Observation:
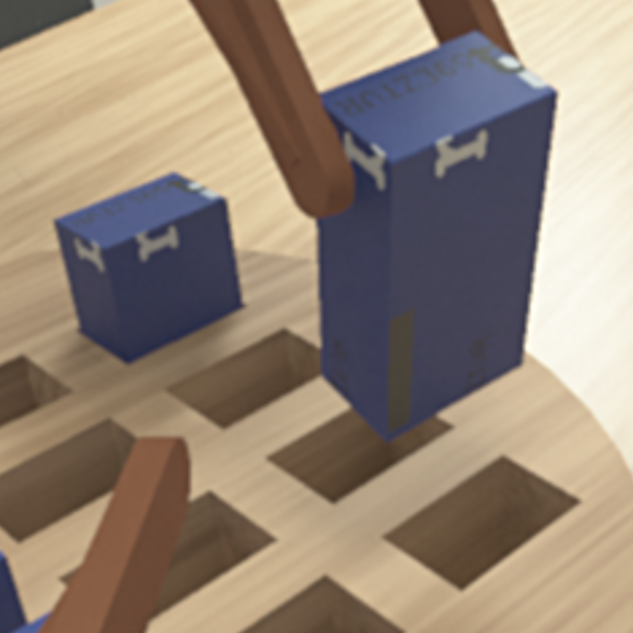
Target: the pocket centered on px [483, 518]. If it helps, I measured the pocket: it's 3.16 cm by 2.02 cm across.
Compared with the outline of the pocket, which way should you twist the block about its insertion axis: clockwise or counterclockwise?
Twist it counterclockwise.

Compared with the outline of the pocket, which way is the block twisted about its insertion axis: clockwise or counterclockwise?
It's twisted clockwise.

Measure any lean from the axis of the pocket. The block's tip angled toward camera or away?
away

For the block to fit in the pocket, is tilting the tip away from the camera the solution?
No

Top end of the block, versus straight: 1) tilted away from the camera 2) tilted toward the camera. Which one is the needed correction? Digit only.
1

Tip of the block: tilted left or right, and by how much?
Left by 4°

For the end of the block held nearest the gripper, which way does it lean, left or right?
right

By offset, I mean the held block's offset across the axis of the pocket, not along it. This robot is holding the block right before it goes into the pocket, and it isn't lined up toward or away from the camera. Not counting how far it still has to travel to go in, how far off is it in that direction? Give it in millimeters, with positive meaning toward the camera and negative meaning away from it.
-11.8 mm

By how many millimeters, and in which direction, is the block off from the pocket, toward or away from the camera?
11.8 mm away from the camera

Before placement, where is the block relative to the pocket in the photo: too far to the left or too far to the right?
It's too far to the left.

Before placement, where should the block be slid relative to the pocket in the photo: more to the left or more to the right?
It should be slid more to the right.
